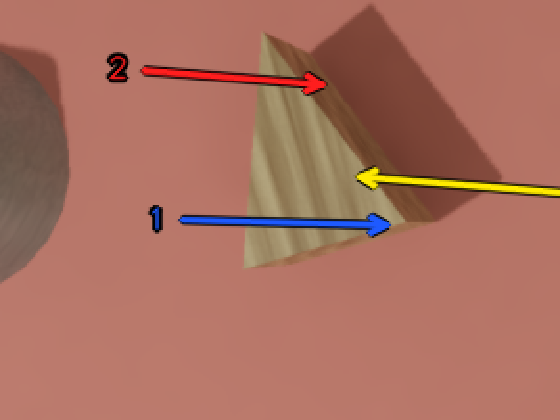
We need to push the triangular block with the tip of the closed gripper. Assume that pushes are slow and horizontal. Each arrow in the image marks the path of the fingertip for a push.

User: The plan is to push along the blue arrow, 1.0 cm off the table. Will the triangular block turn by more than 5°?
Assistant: Yes
